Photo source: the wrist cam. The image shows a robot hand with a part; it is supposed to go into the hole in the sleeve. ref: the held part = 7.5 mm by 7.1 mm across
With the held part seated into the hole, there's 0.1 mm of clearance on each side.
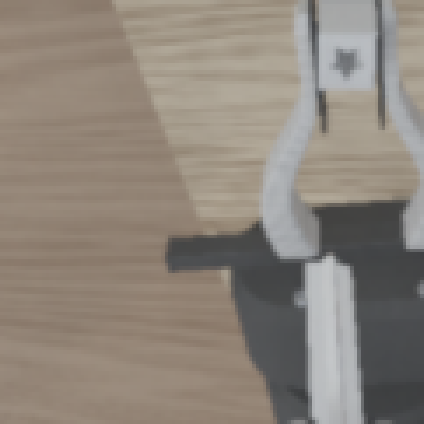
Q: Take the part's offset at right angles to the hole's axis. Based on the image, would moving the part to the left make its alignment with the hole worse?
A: Yes

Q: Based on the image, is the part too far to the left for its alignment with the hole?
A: Yes

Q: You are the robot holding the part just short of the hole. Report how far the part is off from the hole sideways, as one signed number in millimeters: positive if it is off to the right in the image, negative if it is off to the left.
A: -4.7 mm

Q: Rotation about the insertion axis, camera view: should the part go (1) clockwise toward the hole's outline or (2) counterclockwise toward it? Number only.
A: 1

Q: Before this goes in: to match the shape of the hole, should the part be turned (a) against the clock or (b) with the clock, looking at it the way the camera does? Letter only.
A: b

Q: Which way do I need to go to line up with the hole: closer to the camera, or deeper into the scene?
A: Closer to the camera.
